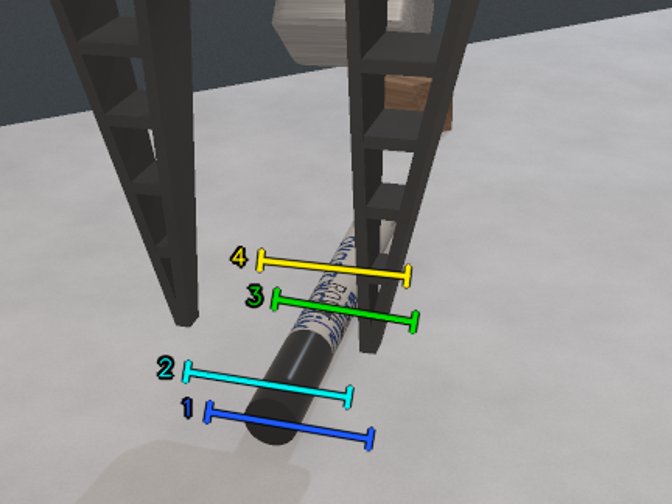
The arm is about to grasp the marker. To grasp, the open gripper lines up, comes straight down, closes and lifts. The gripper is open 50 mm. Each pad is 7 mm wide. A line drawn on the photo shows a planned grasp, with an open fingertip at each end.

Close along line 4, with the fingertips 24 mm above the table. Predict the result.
The fingers miss it, and close on air.
